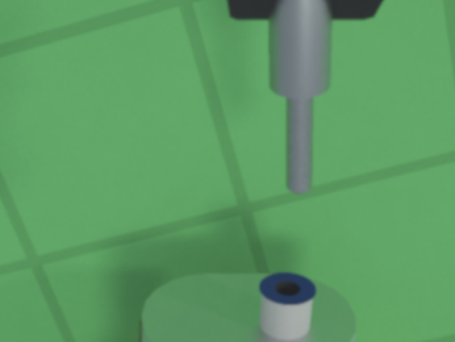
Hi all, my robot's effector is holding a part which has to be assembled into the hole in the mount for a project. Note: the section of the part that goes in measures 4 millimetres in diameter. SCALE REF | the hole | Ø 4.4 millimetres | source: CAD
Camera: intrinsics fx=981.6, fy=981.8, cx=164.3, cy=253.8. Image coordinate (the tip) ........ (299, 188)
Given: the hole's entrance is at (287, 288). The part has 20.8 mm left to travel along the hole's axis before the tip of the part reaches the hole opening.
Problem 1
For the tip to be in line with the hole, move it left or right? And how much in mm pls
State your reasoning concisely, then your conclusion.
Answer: Tip at (299, 188), hole at (287, 288)
Gap along the axis ≈ 20.8 mm
Pushed straight in, it lands at (289, 298)
Its miss has a component of 3.0 px right
Scale that way ≈ 6.06 px/mm
Offset = 3.0 / 6.06 = 0.5 mm
So: Left, 0.5 mm

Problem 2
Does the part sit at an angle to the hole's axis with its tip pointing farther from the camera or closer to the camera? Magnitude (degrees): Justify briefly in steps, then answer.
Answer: If it were straight, the part would be seen about 61° from end-on
It's seen about 56° from end-on
Its back end leans 61 - 56 = 5° closer to the camera, so its tip points farther from the camera
So: Farther, 5 deg

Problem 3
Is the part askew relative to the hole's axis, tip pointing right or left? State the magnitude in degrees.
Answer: Right, 4 deg

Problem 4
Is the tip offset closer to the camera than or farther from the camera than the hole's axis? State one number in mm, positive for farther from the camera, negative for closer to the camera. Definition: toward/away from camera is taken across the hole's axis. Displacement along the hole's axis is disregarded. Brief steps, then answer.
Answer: Tip at (299, 188), hole at (287, 288)
Gap along the axis ≈ 20.8 mm
Pushed straight in, it lands at (289, 298)
Its miss has a component of 10.0 px closer to the camera
Scale that way ≈ 3.47 px/mm
Offset = 10.0 / 3.47 = 2.9 mm
So: -2.9

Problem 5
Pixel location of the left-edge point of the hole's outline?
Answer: (274, 287)

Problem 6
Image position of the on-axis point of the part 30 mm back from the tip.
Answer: (300, 4)

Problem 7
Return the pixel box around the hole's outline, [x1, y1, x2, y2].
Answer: [274, 281, 300, 296]

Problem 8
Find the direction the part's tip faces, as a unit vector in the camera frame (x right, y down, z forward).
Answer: [0.08, 0.79, 0.61]
